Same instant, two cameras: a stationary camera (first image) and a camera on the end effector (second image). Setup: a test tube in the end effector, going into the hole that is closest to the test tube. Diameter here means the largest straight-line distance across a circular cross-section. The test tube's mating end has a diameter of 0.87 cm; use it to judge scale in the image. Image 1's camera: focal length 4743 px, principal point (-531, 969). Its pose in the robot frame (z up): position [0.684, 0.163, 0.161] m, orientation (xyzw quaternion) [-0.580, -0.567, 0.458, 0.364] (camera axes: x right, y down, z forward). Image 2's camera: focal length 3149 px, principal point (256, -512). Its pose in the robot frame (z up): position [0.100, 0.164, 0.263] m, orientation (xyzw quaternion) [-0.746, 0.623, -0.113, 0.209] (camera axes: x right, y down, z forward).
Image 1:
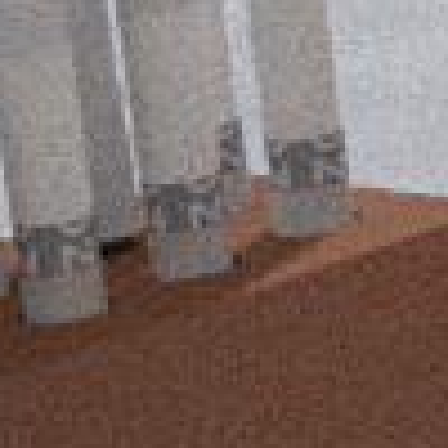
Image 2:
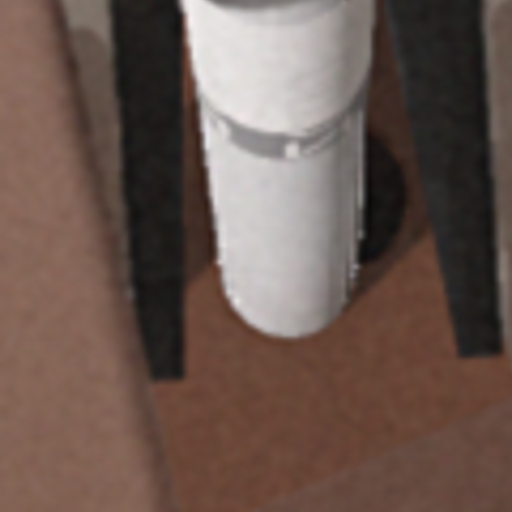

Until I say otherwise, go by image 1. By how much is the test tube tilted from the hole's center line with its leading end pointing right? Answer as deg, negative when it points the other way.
1
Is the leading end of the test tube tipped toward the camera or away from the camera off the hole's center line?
toward
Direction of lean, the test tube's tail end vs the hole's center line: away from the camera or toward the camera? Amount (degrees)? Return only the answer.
away, 3°
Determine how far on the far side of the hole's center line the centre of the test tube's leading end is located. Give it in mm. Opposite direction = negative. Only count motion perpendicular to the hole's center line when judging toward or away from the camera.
5.6
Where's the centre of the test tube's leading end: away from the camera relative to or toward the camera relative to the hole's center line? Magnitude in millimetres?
away, 5.6 mm
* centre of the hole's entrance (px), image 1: (93, 251)
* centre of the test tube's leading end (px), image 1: (104, 234)
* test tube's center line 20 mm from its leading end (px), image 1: (77, 60)
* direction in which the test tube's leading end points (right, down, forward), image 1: [0.19, 0.93, 0.30]
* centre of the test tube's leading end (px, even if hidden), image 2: (290, 270)
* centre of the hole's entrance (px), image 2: (332, 193)
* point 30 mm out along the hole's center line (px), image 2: (333, 43)
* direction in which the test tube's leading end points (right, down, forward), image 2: [0.02, 0.43, 0.90]
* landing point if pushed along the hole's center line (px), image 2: (290, 272)
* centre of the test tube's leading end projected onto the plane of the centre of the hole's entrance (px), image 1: (104, 237)
